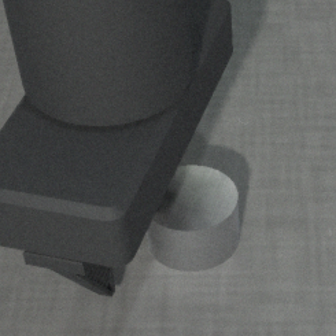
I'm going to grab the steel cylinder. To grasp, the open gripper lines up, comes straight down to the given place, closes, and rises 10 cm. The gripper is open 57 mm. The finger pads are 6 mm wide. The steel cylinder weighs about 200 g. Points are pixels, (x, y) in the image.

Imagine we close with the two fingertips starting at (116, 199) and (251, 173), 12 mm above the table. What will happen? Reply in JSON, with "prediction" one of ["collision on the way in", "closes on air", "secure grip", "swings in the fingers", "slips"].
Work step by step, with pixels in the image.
Way in: clear.
The fingers overlap it by 11 mm from their tips.
They meet a corner or a slope.
That's too steep for friction to hold.
Answer: {"prediction": "slips"}
